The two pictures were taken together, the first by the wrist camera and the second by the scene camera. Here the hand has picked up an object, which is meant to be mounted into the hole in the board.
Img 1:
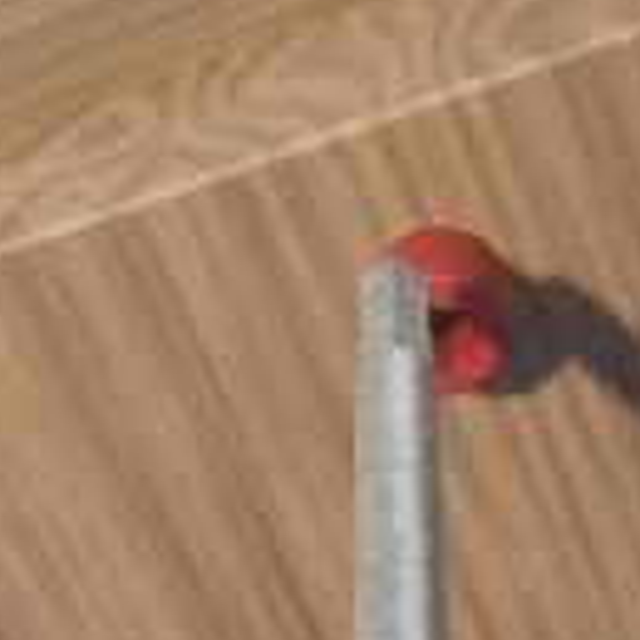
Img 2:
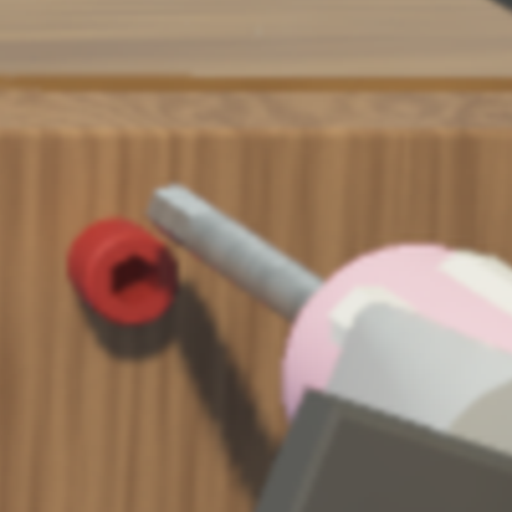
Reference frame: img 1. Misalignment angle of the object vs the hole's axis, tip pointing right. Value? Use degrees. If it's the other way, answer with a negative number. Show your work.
Tip at (392, 289)
30 mm back along its center line: (400, 600)
If it were straight, that would be at (376, 602)
The difference has a component of 23.7 px right
At about 21.3 px/mm, that's 23.7 / 21.3 = 1.1 mm
Its tail end leans asin(1.1 / 30) = 2° that way, so its tip points left
Final answer: -2
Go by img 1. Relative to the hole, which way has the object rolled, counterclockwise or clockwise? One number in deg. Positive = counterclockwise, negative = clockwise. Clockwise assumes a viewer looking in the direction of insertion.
-20
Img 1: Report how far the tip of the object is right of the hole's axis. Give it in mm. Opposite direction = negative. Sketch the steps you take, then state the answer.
Tip at (392, 289), hole at (438, 339)
Gap along the axis ≈ 7.8 mm
Pushed straight in, it lands at (396, 223)
Its miss has a component of 46.7 px left
Scale that way ≈ 17.29 px/mm
Offset = 46.7 / 17.29 = 2.7 mm
Final answer: -2.7
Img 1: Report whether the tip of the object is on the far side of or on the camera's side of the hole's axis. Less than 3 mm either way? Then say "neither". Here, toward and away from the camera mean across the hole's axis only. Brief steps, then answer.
Img 1: tip at (392, 289), hole at (438, 339)
Img 2: tip at (169, 209), hole at (134, 280)
Let g be the gap along the axis, d the offset away from img 1's camera, and s the offset to the right in img 1
s ≈ -2.7 mm
In img 1 it looks -2.7 mm out along the axis: 0.5 g + 0.86 d + 0.01 s = -2.7
In img 2 it looks -6.6 mm across the axis (down is positive): 0.97 d - 0.26 s = -6.6
Solving: g = 7.6 mm, d = -7.5 mm
Final answer: camera's side
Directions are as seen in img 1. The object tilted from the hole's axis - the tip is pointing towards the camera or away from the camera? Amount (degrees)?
0°
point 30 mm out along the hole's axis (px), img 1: (430, 638)
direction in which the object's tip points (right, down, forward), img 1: [0.01, -0.56, 0.83]
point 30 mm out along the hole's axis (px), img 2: (239, 361)
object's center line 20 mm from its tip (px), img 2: (248, 263)
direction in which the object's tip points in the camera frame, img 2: [-0.54, -0.30, 0.79]
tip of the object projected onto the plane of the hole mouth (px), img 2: (142, 189)
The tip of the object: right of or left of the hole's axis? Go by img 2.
right
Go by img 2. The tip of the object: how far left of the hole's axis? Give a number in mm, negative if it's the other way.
-1.4
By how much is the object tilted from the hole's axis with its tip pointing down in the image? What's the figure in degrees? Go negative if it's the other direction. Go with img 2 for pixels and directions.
-1
